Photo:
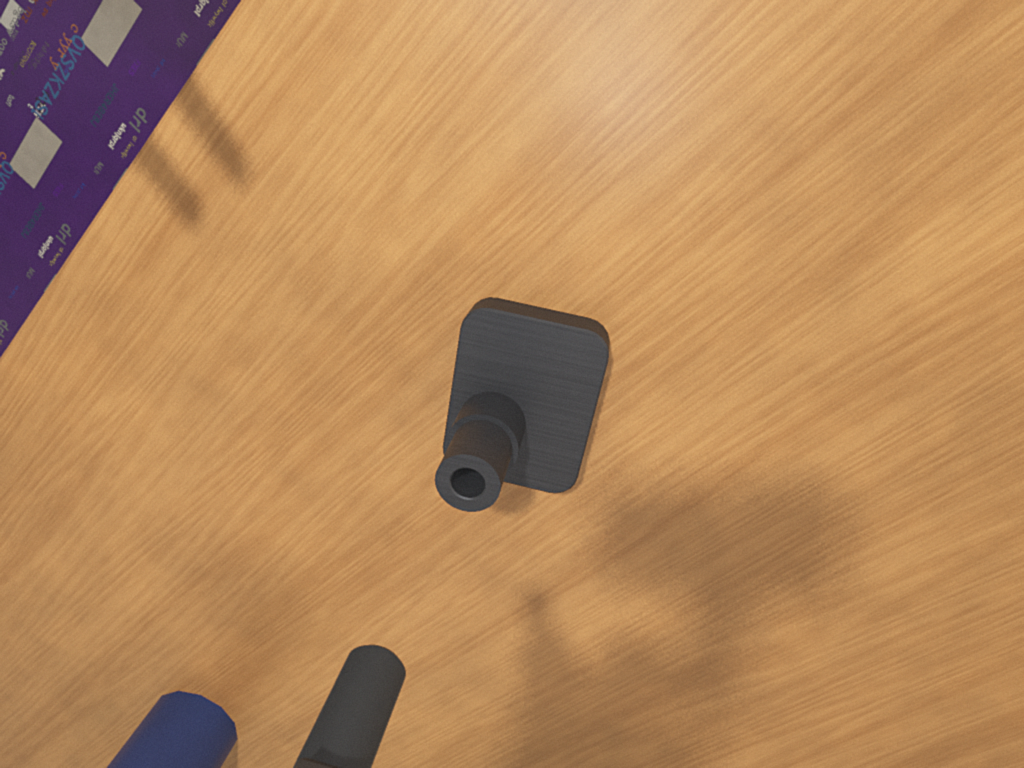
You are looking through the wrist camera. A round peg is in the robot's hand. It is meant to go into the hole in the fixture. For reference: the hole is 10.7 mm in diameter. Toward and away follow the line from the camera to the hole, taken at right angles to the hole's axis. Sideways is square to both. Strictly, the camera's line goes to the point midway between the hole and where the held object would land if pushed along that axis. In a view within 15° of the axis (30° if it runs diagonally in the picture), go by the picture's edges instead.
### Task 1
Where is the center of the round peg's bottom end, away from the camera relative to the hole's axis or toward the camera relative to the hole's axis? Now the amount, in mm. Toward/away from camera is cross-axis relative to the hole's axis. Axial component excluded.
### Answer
Toward, 20.4 mm
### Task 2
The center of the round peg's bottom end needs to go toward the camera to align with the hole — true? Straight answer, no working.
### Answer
No
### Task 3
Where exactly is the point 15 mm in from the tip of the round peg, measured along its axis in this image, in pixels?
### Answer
(342, 744)
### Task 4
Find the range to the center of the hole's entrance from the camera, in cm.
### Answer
19.7 cm
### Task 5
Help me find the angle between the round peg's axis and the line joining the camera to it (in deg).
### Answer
53°
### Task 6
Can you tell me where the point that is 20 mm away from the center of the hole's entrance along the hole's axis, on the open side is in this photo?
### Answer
(451, 523)
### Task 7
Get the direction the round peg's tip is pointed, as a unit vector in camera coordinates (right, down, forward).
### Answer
[0.17, -0.43, 0.89]
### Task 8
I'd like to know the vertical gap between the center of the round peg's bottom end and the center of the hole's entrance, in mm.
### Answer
85.5 mm
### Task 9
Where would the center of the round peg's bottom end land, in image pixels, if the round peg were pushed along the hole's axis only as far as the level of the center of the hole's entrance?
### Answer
(480, 426)
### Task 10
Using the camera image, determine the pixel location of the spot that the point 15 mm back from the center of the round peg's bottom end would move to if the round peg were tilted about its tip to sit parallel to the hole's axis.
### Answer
(343, 743)
